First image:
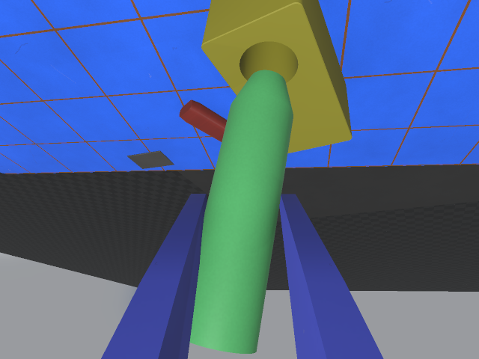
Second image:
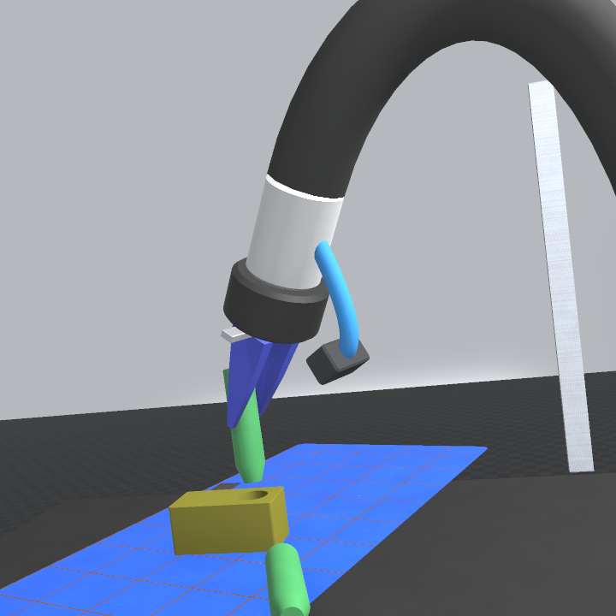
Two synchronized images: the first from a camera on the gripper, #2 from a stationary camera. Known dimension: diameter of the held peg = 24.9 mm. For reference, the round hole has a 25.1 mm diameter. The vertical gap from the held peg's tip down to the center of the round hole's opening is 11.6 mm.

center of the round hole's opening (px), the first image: (268, 66)
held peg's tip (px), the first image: (267, 82)
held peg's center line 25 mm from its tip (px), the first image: (256, 136)
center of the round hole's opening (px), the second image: (252, 495)
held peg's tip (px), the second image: (253, 481)
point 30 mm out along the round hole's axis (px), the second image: (248, 459)
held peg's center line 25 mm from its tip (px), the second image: (248, 451)
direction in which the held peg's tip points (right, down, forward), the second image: [0.15, 0.98, -0.15]
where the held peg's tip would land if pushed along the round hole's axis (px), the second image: (254, 495)
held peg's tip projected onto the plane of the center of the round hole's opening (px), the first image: (268, 62)

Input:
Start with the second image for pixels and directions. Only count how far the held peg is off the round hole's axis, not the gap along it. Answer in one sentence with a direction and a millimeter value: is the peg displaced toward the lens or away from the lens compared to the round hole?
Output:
It is displaced 1 mm toward the lens.

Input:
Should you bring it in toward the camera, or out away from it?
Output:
Out away from it

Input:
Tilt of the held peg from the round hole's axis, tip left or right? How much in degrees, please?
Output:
0.9° right

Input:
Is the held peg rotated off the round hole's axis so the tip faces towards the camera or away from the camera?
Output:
towards

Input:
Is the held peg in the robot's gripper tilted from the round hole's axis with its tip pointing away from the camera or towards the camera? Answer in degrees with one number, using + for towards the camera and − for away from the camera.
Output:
+10.7

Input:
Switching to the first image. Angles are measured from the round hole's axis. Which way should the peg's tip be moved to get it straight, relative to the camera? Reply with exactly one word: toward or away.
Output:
away

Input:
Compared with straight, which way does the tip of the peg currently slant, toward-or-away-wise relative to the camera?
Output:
Toward the camera
